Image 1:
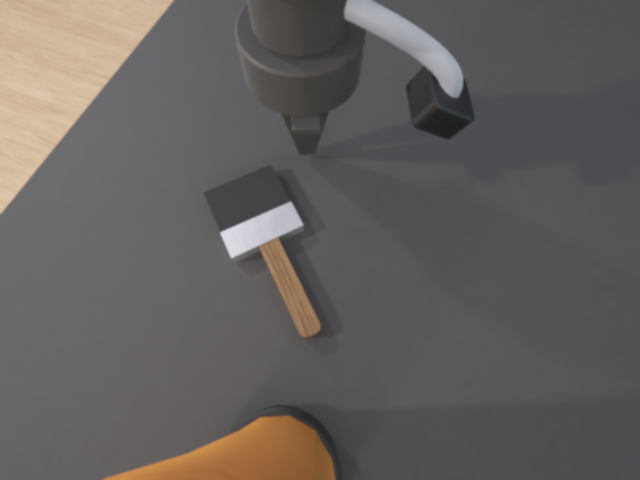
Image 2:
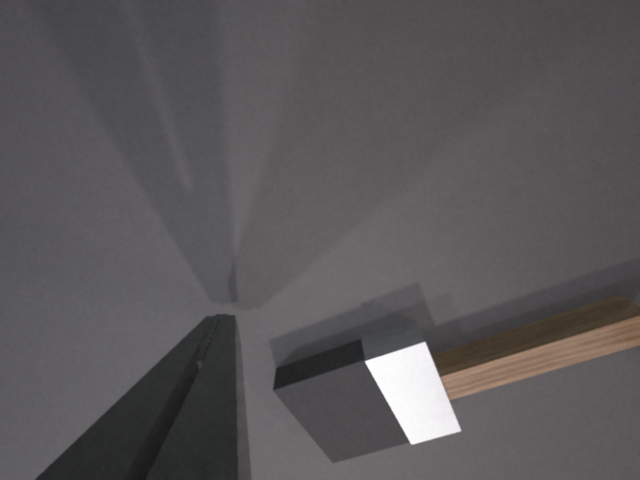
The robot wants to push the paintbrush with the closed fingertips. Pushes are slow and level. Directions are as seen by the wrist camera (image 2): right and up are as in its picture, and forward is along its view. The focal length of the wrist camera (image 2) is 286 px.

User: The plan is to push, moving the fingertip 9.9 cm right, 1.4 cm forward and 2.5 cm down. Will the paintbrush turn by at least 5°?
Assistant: Yes
